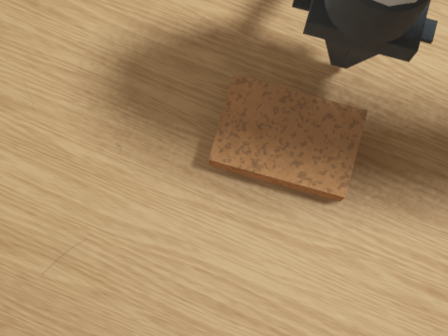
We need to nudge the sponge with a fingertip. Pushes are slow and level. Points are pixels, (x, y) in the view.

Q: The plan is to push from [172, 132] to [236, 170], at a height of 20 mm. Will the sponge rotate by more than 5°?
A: Yes.

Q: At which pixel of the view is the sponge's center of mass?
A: [287, 138]

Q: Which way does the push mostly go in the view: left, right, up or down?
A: right
